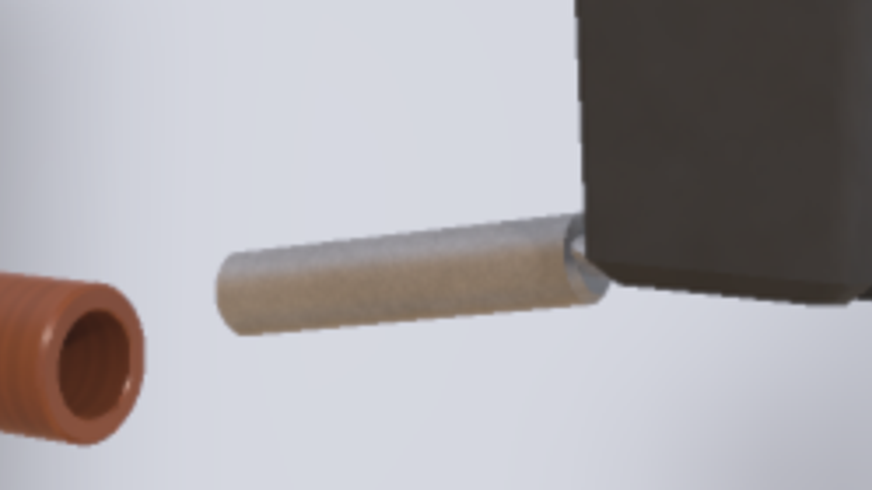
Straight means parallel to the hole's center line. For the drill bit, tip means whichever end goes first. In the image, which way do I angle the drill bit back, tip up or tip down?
Tip up

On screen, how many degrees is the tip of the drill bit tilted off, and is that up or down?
10°, down

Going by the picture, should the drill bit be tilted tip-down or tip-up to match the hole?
tip-up

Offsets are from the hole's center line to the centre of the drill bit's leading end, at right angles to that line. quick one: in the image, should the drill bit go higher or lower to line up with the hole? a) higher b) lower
b

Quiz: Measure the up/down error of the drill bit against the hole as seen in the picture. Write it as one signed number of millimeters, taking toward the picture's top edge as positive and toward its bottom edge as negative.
+6.3 mm

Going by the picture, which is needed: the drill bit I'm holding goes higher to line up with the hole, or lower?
lower

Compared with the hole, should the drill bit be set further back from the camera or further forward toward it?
Further forward
